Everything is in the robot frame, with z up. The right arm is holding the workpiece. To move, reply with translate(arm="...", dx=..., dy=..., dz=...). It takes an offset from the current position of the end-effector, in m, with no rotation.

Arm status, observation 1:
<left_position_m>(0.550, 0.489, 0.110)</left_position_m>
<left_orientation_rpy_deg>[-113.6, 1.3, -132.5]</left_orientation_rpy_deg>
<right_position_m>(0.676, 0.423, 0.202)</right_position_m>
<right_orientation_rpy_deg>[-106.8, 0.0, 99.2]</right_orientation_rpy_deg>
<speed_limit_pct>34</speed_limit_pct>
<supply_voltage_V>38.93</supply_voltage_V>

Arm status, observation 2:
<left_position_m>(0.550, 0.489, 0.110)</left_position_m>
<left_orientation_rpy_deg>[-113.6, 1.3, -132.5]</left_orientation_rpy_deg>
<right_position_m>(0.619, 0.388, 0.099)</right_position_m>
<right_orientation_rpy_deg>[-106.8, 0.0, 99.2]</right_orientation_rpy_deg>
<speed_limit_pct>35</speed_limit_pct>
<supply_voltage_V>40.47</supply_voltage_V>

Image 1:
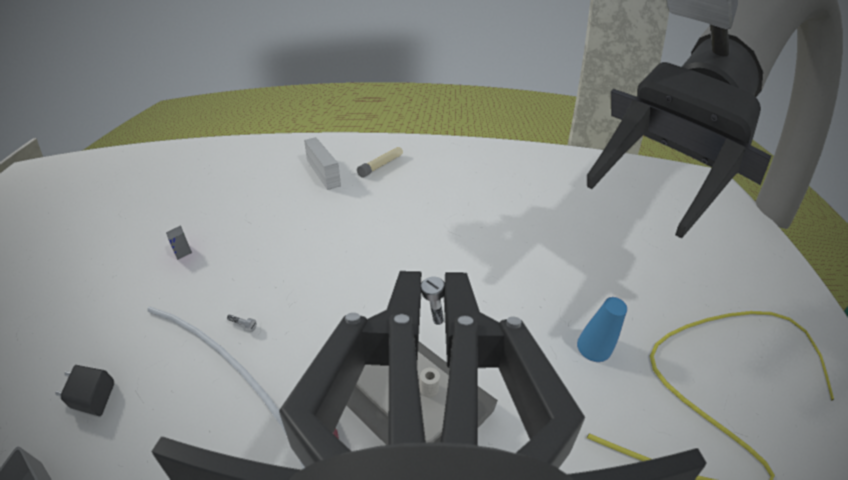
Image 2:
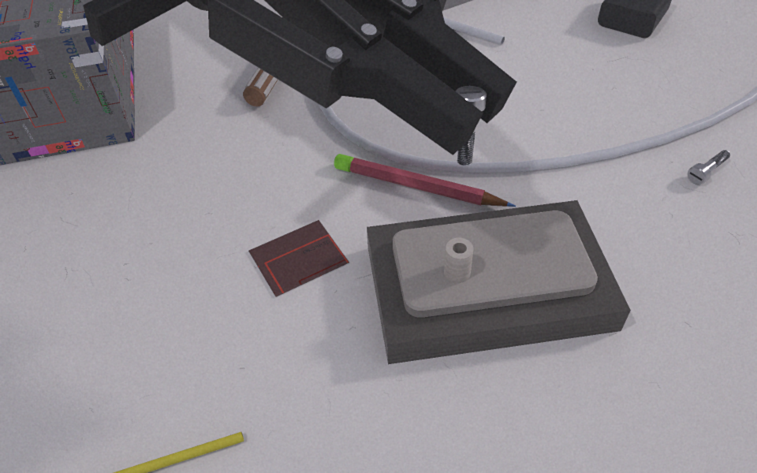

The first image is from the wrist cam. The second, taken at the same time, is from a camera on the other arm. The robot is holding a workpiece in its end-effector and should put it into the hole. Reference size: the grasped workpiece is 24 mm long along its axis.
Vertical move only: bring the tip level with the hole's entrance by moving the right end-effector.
translate(arm="right", dx=0.000, dy=0.000, dz=-0.045)

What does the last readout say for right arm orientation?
[-106.8, 0.0, 99.2]

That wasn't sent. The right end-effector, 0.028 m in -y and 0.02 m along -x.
translate(arm="right", dx=-0.020, dy=-0.028, dz=0.000)
